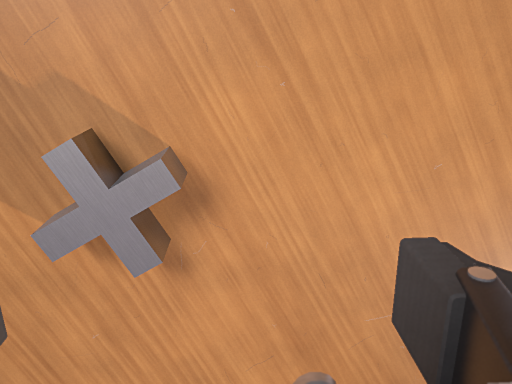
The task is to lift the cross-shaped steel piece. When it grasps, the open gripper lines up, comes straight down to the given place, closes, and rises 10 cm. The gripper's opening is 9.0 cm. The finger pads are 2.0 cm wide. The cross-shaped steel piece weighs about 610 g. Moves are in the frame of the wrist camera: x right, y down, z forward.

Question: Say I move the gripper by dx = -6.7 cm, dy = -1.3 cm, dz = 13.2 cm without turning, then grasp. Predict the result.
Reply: It's held firmly, and lifts cleanly.

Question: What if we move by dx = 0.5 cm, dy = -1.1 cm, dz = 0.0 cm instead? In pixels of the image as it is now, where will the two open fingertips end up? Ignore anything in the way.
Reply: [20, 245] and [415, 233]
